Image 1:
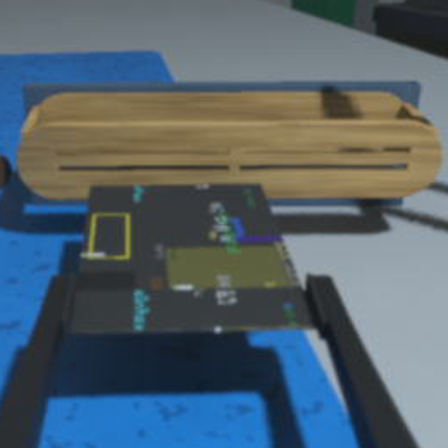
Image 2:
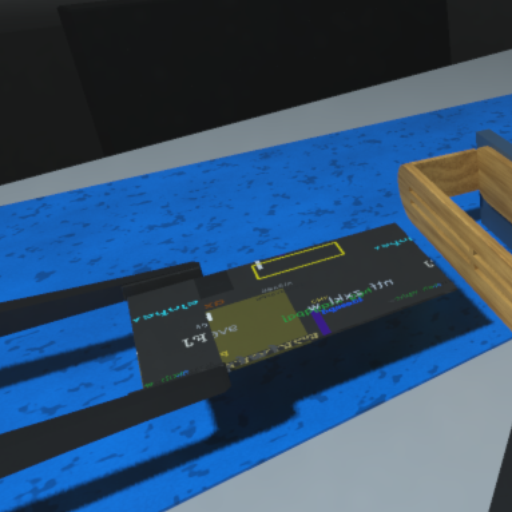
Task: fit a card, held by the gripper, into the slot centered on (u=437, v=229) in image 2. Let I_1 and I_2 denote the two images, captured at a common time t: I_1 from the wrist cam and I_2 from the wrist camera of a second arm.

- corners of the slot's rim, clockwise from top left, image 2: (410, 198), (469, 259), (470, 265), (410, 204)
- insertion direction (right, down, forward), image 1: [-0.02, -0.48, 0.88]
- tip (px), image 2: (424, 253)
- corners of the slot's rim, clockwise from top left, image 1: (58, 166), (228, 165), (228, 171), (59, 173)
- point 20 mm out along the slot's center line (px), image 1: (143, 192)
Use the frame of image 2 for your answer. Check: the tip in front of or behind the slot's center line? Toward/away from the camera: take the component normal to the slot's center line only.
in front
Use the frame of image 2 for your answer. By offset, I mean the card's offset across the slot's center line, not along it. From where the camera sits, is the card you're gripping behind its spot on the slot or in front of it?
In front
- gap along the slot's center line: 9.5 mm
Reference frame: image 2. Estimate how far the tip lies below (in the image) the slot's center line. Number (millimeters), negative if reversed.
+6.9
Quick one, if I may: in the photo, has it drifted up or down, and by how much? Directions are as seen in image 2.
Down, 6.9 mm
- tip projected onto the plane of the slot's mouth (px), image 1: (174, 174)
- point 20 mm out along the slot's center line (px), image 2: (384, 244)
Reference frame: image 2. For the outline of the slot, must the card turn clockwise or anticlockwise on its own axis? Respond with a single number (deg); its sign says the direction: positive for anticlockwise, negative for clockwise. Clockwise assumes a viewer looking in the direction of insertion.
0
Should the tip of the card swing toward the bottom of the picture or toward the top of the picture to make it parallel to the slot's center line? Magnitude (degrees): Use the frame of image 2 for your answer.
1° down
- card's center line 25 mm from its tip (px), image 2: (353, 275)
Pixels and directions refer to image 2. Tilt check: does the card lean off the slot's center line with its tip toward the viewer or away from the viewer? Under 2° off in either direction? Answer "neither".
neither
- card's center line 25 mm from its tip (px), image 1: (179, 217)
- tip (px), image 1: (175, 185)
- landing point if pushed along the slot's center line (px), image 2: (449, 245)
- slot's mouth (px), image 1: (144, 169)
